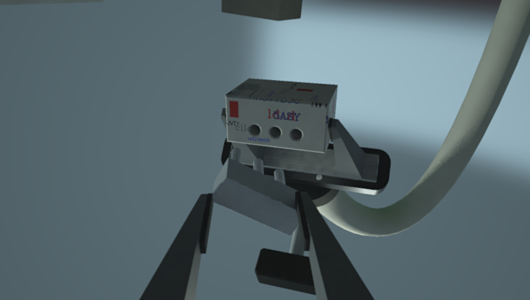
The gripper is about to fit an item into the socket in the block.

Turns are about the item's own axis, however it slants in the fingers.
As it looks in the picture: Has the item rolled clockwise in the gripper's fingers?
yes

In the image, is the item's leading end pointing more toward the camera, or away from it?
away

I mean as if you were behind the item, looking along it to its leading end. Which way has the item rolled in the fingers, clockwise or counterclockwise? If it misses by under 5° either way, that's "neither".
clockwise
